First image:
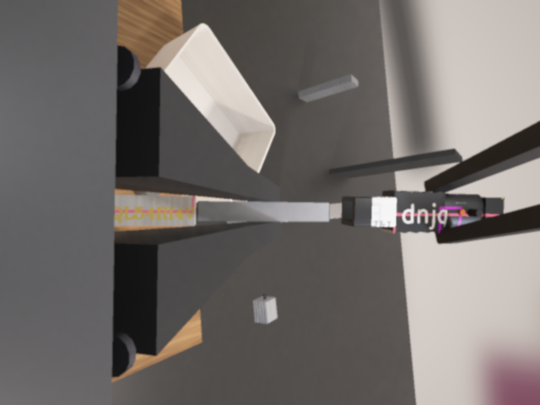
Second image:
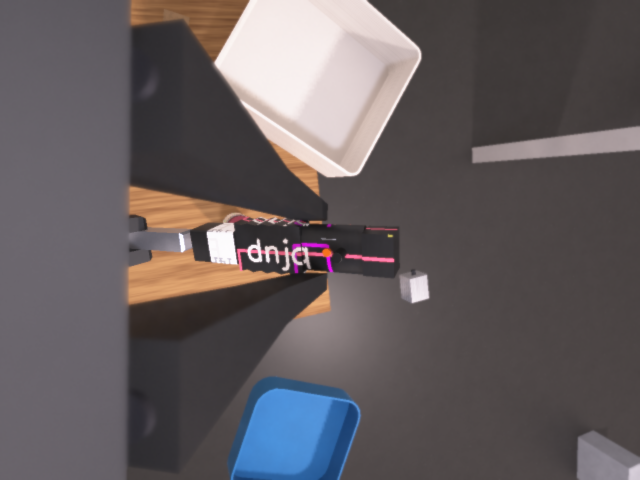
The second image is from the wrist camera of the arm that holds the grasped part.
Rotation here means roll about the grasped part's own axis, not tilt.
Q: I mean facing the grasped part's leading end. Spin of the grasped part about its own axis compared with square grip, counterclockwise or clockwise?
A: clockwise
